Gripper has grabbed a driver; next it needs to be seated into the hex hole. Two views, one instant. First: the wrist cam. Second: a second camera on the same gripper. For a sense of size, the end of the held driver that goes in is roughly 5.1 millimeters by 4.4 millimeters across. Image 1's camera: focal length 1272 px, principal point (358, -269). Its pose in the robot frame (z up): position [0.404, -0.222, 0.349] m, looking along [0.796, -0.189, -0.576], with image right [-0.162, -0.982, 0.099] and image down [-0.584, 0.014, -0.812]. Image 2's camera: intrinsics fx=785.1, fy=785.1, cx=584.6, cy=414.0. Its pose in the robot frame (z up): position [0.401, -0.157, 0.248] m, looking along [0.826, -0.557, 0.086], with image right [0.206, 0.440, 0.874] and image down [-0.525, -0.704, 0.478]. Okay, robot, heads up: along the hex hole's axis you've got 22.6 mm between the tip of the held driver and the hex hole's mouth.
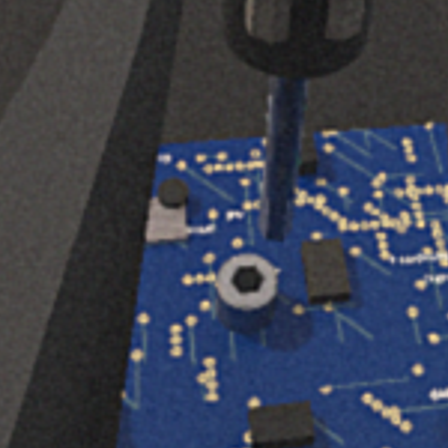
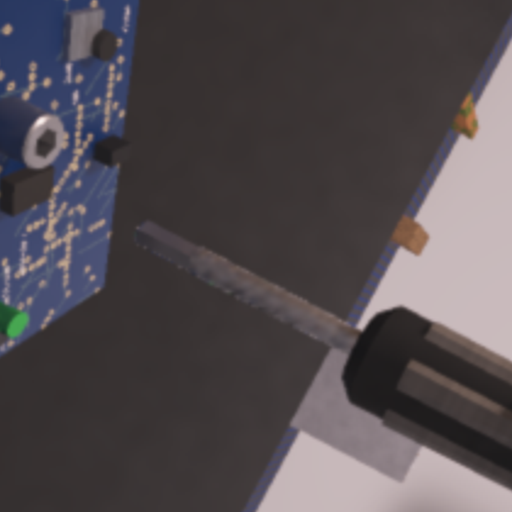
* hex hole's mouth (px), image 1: (247, 279)
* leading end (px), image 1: (275, 229)
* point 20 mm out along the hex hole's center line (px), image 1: (252, 198)
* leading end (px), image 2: (142, 232)
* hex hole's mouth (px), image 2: (46, 143)
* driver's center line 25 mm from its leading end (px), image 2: (275, 301)
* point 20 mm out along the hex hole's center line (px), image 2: (156, 197)
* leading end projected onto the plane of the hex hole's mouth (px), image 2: (12, 169)
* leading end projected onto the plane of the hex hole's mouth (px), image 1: (267, 322)
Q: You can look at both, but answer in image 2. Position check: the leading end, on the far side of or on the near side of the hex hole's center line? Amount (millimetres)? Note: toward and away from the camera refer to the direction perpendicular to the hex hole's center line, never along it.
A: 5.1 mm to the near side
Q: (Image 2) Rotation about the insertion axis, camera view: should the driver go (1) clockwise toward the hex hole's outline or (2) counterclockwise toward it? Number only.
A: 2
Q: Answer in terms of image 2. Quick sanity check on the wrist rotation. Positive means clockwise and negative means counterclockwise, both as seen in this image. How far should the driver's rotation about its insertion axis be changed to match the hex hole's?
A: -10°
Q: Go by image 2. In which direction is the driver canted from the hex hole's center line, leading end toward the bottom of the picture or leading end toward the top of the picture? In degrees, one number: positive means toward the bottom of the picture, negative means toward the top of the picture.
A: -2
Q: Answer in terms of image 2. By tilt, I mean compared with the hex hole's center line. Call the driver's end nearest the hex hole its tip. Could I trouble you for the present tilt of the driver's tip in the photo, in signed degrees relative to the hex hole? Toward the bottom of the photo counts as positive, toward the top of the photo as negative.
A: -2°
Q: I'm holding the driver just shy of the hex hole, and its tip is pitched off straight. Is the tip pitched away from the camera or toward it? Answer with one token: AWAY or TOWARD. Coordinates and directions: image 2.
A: AWAY
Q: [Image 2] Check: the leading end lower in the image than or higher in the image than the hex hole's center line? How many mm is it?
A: 6.6 mm lower
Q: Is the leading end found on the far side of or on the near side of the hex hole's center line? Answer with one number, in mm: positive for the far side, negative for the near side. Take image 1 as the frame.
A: -7.5
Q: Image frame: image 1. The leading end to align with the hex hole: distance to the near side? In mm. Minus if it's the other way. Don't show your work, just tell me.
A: -7.5
